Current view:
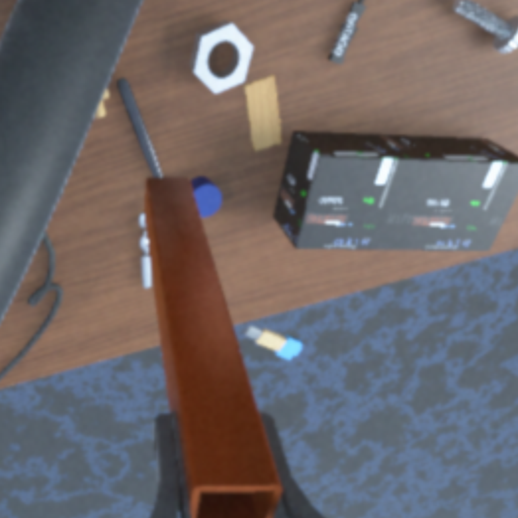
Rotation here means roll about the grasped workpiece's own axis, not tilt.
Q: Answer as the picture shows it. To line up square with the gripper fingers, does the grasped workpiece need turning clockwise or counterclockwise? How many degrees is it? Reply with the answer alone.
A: 0°
